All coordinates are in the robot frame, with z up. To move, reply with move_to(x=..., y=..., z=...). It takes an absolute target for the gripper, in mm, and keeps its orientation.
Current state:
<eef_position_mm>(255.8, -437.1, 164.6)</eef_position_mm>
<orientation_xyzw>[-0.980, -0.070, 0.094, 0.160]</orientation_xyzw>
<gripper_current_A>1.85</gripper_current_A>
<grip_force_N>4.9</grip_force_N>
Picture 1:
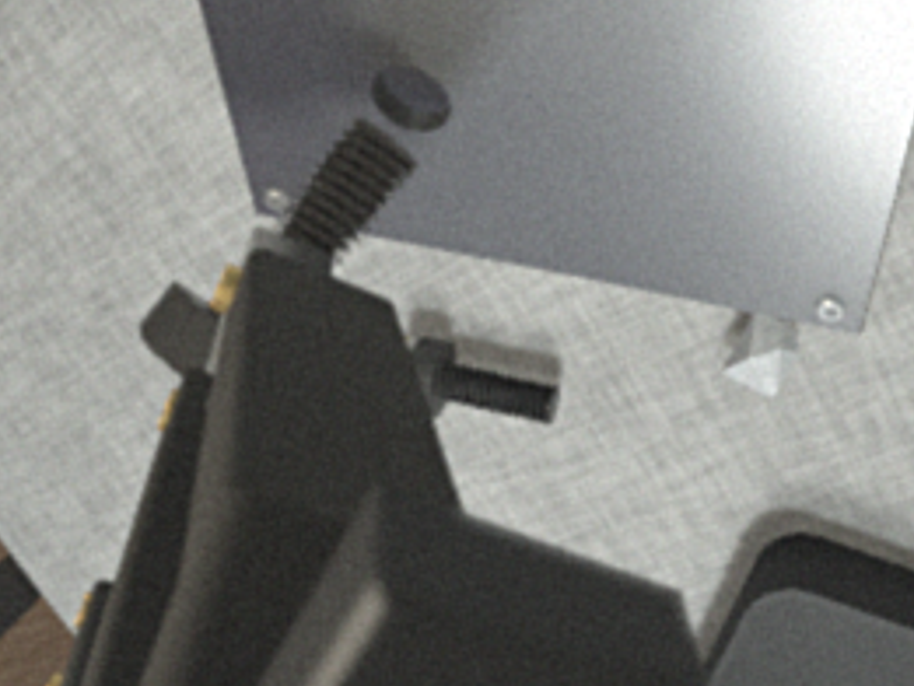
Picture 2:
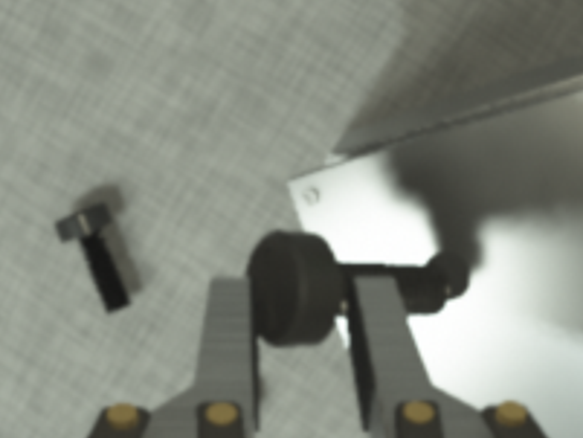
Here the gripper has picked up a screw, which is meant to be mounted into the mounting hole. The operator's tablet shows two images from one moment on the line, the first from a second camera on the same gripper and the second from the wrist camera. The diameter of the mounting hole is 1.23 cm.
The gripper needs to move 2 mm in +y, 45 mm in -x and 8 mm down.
move_to(x=210.8, y=-435.1, z=156.6)

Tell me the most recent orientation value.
[-0.980, -0.070, 0.094, 0.160]
